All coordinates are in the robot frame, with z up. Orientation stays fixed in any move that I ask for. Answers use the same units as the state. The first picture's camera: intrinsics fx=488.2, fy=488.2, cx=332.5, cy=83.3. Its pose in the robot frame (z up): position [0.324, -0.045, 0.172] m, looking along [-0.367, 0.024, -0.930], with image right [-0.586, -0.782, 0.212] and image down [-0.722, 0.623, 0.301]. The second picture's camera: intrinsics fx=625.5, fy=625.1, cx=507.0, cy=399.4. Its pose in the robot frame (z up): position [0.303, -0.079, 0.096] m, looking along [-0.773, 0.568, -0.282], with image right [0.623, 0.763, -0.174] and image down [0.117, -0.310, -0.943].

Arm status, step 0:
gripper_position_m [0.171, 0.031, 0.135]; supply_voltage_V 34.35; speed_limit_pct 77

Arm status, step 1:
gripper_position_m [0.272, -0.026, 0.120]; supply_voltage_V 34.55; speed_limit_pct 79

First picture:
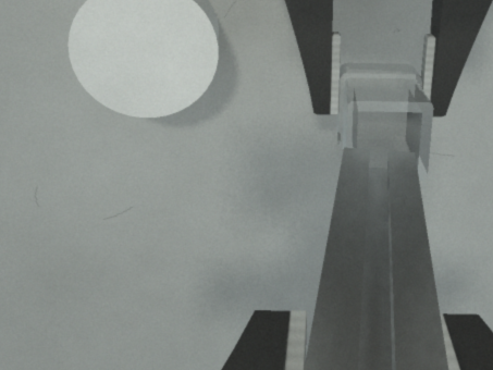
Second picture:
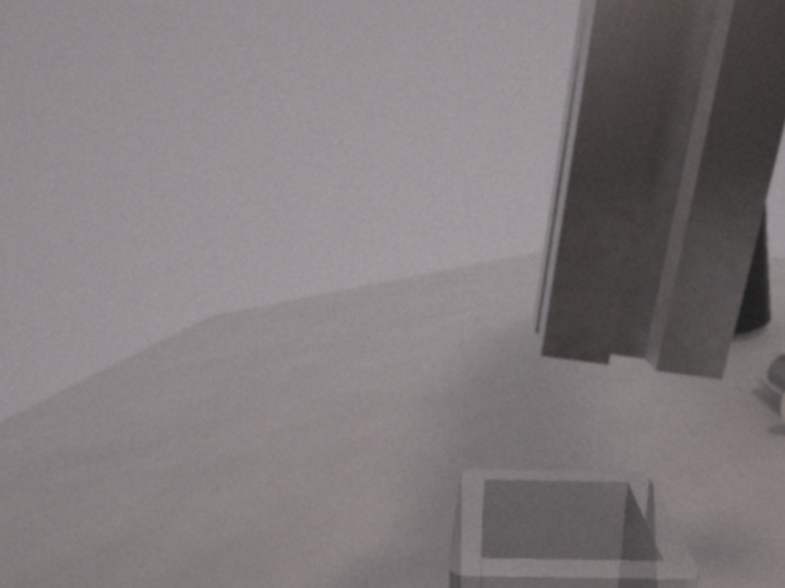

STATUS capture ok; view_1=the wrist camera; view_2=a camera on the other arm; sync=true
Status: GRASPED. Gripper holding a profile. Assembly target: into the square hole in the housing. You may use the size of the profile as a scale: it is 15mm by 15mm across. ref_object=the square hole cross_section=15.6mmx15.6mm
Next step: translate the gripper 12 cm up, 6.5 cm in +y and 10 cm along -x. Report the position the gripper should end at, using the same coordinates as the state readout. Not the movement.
[0.172, 0.039, 0.240]
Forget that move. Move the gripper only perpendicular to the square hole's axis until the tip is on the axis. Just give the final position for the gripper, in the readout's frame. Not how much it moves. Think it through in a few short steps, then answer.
Now at [0.272, -0.026, 0.120]
Move by [-0.001, -0.005, 0.001]
x: 0.272 - 0.001 = 0.271
y: -0.026 - 0.005 = -0.031
z: 0.120 + 0.001 = 0.121
Answer: [0.271, -0.031, 0.121]
